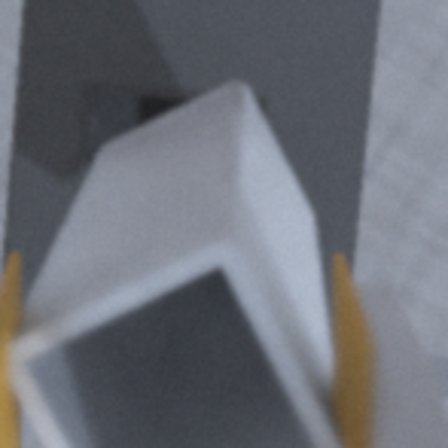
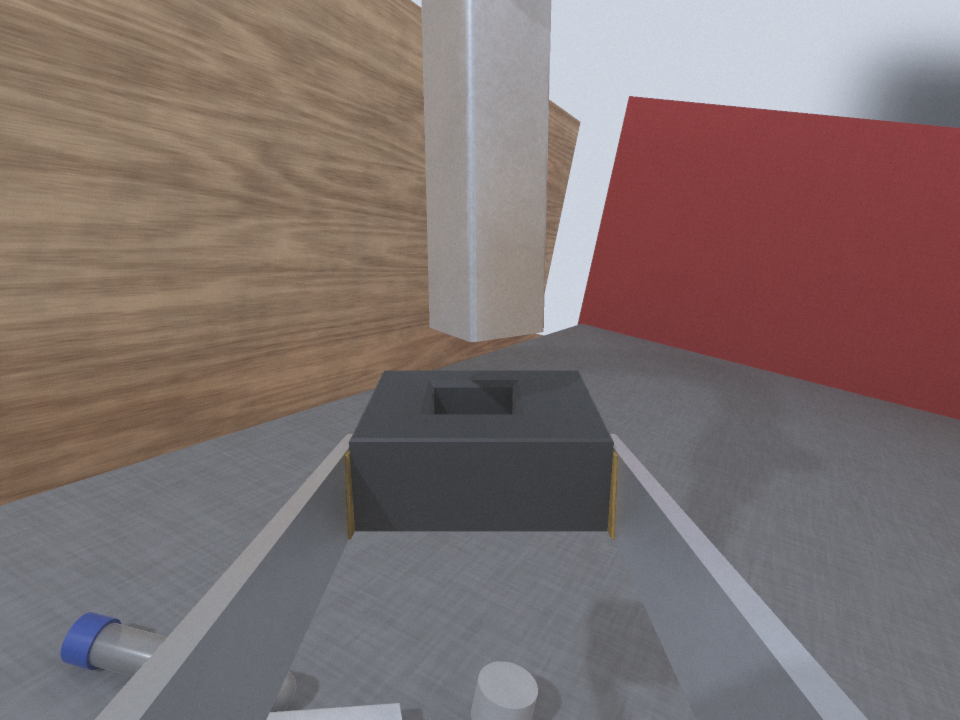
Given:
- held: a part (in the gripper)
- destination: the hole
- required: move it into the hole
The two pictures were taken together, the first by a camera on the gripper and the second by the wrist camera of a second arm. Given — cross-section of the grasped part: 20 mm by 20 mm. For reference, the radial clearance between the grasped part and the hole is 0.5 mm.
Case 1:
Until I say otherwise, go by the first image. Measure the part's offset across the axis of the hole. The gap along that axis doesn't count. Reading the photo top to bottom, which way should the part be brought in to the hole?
Toward the bottom
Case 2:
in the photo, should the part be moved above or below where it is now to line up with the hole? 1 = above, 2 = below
2
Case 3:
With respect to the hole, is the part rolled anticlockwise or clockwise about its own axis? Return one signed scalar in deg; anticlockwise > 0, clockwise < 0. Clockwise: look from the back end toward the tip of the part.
32
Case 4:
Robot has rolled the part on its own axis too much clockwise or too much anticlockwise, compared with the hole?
anticlockwise
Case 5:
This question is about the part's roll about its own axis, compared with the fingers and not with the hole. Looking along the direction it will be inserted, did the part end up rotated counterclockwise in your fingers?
Yes
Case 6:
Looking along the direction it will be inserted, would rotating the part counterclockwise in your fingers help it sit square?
No
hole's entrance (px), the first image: (167, 179)
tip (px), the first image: (205, 186)
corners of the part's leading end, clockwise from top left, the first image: (94, 150), (242, 76), (317, 222), (170, 294)
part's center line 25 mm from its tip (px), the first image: (199, 232)
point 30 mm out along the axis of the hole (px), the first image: (166, 230)
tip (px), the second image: (485, 329)
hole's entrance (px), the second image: (472, 395)
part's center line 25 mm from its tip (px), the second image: (485, 218)
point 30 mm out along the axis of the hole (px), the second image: (472, 275)
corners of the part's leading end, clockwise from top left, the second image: (427, 326), (497, 318), (546, 331), (471, 342)
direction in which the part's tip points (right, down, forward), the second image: [0.00, 0.97, 0.26]
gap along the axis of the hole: 18.2 mm
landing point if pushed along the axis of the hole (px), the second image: (485, 402)
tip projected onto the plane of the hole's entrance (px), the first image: (203, 158)
